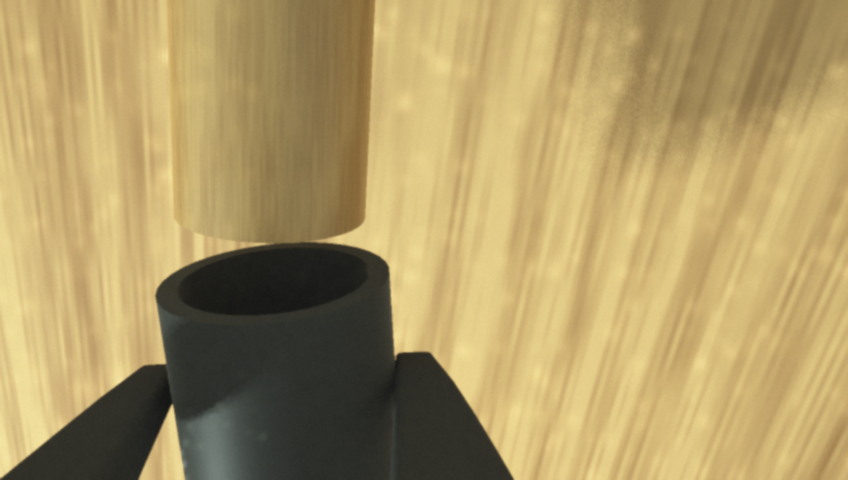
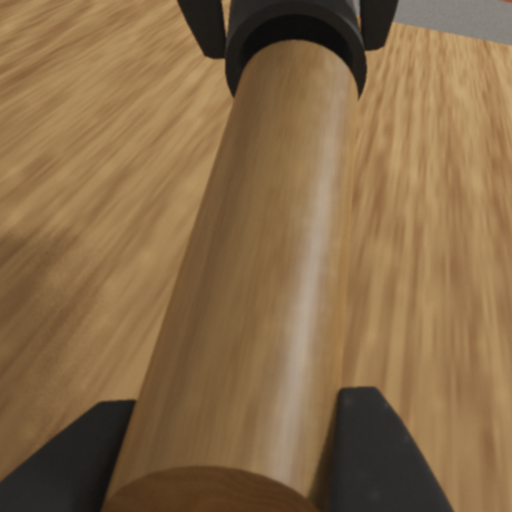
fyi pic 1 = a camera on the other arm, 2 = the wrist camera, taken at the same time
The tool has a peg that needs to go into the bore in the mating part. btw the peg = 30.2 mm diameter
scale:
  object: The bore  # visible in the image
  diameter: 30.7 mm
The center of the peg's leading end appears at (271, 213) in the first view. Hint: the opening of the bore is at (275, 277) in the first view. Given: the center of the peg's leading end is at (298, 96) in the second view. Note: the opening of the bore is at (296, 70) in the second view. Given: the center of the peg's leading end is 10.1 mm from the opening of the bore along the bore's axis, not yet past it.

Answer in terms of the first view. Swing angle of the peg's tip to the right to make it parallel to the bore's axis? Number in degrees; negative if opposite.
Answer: +6.2
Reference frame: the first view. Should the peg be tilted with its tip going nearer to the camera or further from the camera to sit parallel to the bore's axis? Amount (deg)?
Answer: 1.7° nearer
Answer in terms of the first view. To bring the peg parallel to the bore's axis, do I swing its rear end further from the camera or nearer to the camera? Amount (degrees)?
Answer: 1.7° further
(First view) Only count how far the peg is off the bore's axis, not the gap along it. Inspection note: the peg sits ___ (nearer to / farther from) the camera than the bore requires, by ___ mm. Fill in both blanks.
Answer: Farther from, 2.5 mm
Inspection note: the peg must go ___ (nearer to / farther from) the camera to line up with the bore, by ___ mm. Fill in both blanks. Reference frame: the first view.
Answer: Nearer to, 2.5 mm
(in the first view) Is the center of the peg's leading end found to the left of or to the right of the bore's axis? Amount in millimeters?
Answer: 0.5 mm right
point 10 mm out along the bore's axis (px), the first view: (268, 218)
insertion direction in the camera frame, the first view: [0.04, 0.95, 0.31]
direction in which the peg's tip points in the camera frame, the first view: [-0.07, 0.95, 0.31]
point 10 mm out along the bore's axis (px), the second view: (297, 87)
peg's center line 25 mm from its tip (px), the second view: (289, 144)
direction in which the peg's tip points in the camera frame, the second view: [-0.03, -0.60, 0.80]
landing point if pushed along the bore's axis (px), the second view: (297, 79)
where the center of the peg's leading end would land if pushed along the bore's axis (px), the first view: (278, 272)
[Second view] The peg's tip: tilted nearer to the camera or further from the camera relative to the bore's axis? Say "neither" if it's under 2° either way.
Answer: neither
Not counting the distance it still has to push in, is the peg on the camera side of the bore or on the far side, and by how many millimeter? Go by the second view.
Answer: On the far side, 2.5 mm.
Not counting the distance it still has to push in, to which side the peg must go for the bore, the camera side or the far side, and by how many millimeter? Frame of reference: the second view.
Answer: To the camera side, 2.5 mm.
